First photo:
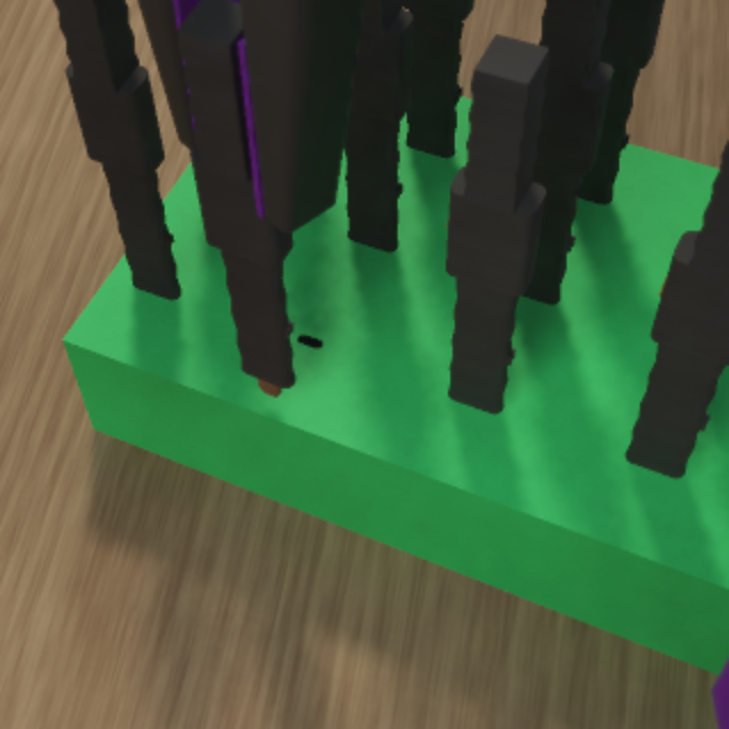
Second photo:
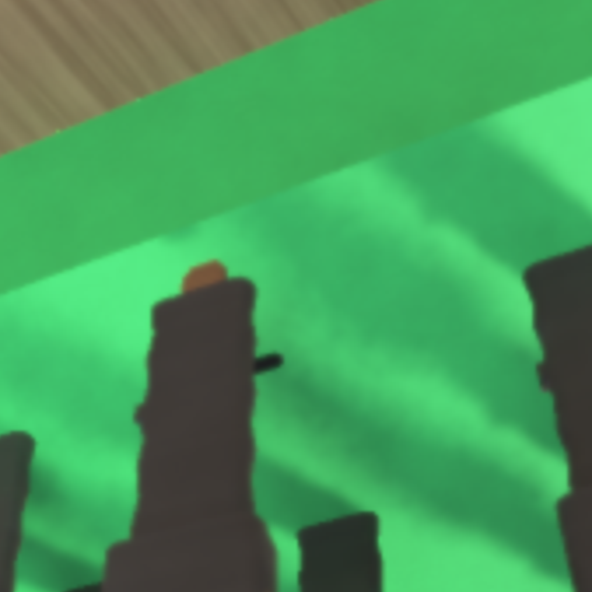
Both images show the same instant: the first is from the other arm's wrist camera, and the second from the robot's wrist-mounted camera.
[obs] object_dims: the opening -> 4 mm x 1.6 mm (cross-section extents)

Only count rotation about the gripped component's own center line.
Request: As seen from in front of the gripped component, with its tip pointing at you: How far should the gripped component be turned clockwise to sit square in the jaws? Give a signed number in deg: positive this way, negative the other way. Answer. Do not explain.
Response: -22.6
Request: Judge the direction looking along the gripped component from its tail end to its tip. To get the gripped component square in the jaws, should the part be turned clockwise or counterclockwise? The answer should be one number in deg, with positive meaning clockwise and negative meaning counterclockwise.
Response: 22.6
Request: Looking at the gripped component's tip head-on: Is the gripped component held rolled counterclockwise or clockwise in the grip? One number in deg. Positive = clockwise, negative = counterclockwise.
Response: 22.6
